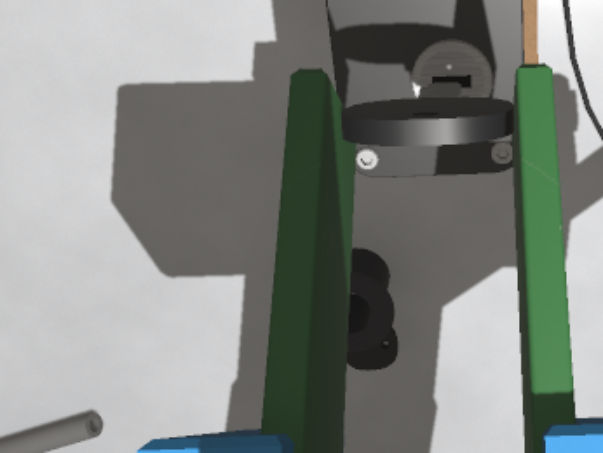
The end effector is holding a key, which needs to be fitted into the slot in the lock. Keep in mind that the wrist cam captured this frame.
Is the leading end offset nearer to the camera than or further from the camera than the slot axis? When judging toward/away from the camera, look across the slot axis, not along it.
further
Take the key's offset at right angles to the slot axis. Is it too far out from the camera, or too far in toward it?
Too far out from the camera, 1.6 mm.
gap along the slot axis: 0.4 mm
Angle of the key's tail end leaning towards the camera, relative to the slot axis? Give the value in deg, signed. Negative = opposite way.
+11
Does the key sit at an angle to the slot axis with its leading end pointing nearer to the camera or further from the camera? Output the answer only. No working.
further
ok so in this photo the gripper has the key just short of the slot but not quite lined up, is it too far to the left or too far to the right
too far to the left
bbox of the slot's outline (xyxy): [432, 75, 471, 89]
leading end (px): (442, 88)
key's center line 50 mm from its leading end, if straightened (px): (427, 183)
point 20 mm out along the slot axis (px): (448, 111)
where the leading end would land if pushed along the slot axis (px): (442, 87)
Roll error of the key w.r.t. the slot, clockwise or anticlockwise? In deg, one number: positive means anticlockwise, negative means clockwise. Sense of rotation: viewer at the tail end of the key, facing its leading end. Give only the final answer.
-1
